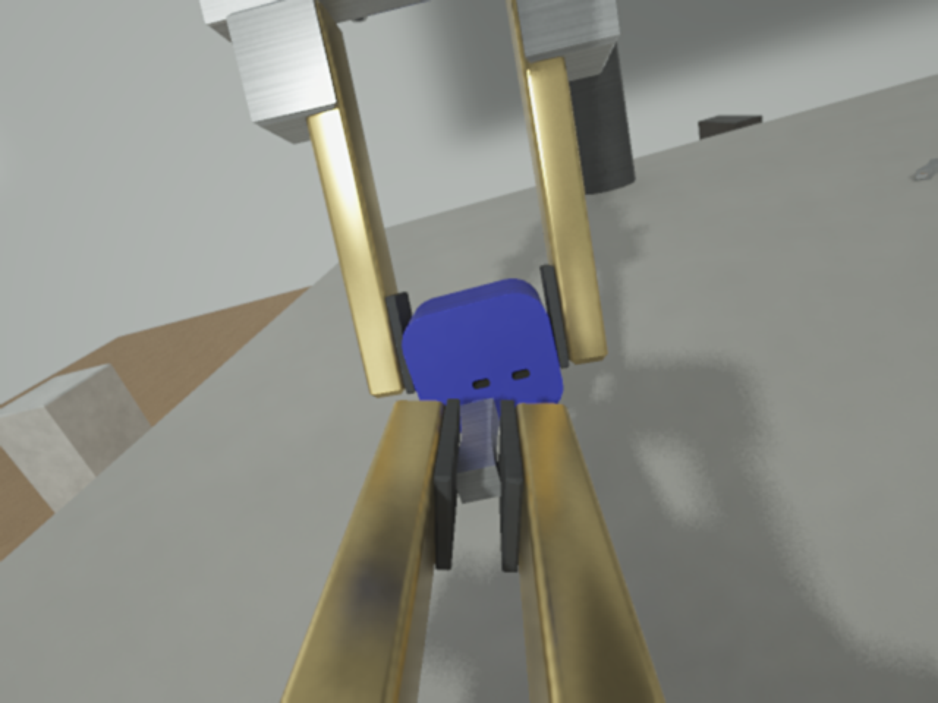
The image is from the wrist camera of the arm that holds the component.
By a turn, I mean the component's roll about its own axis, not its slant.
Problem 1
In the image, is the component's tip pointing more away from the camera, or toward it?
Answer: away
